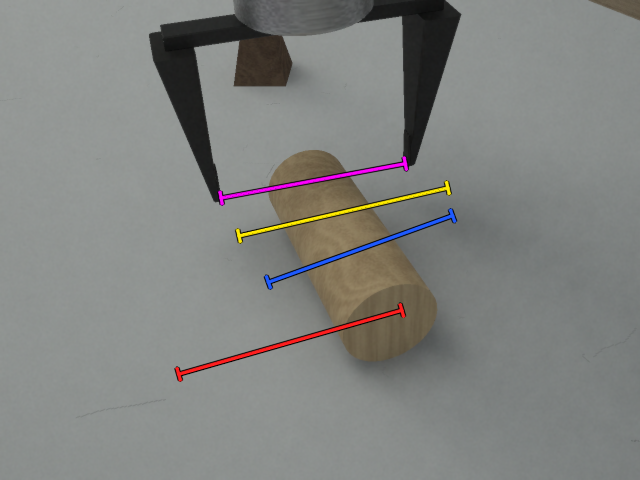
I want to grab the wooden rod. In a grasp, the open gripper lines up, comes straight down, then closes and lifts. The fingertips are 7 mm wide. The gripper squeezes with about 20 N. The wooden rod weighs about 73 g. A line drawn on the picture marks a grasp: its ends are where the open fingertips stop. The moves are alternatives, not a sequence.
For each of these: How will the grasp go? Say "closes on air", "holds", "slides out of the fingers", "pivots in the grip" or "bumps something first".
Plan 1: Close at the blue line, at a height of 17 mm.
holds
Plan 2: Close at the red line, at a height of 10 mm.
bumps something first
